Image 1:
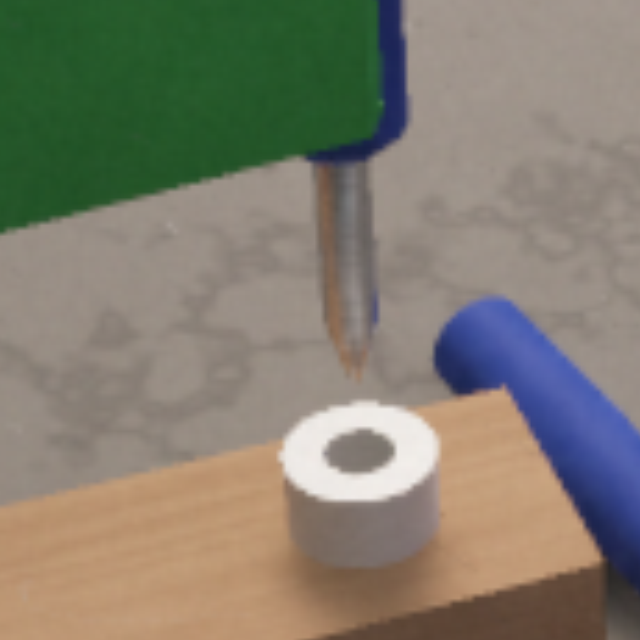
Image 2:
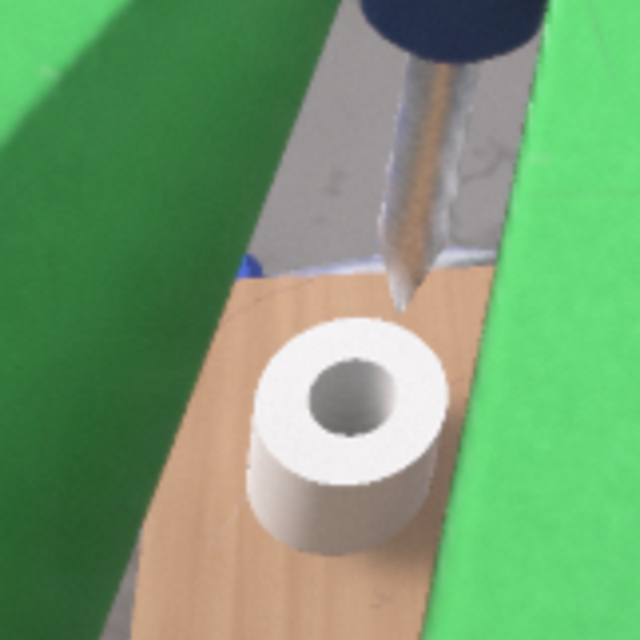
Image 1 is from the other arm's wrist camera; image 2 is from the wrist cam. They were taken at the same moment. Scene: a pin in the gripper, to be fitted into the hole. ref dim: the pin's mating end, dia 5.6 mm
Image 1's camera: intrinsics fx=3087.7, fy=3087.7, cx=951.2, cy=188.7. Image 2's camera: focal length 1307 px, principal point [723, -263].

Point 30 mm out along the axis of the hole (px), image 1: [345, 221]
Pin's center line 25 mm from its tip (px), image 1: [342, 183]
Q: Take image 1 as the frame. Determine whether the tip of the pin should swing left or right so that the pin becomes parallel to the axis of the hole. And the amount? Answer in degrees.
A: 0°
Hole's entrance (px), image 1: [360, 451]
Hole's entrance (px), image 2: [353, 396]
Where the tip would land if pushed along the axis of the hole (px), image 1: [360, 468]
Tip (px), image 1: [355, 382]
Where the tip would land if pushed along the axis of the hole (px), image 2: [384, 401]
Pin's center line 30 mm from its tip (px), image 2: [449, 26]
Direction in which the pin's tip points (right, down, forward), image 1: [-0.06, 0.82, 0.56]
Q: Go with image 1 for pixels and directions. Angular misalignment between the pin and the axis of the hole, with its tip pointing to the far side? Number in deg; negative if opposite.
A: 0
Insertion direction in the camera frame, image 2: [-0.22, 0.88, 0.41]
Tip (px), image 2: [400, 308]
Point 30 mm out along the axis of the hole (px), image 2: [394, 136]
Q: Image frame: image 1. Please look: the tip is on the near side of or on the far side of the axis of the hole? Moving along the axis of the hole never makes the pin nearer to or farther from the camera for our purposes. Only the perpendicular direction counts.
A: Near side
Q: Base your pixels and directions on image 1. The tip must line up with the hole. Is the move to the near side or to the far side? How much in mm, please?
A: Far side, 2.7 mm
